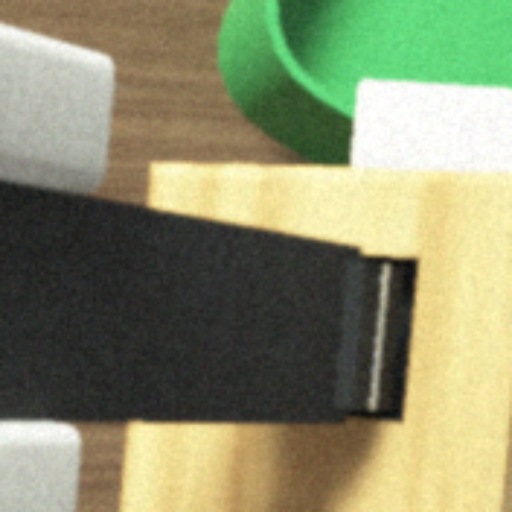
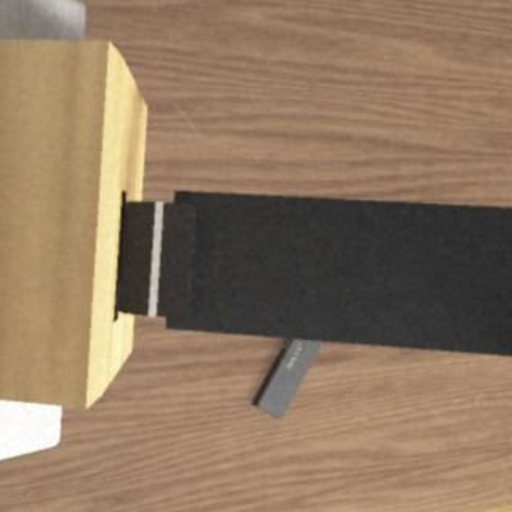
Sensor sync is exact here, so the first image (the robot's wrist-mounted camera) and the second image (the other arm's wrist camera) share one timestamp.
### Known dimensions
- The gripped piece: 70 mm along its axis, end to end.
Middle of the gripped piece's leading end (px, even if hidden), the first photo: [336, 333]
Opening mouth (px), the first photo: [337, 333]
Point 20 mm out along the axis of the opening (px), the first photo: [244, 325]
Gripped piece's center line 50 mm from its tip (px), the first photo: [64, 308]
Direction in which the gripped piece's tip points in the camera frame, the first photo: [0.61, 0.02, 0.80]
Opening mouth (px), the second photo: [123, 255]
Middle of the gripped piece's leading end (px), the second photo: [126, 255]
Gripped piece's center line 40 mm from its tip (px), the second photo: [426, 275]
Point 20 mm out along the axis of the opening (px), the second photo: [268, 265]
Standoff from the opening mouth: 0.4 mm
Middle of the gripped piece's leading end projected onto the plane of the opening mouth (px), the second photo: [123, 255]
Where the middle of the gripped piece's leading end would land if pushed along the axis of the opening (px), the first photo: [337, 333]
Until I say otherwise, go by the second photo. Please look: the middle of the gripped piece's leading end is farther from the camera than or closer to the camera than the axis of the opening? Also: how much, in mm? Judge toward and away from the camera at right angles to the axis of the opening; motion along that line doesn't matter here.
0.0 mm
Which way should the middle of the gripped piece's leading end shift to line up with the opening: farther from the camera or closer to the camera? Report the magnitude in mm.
0.0 mm
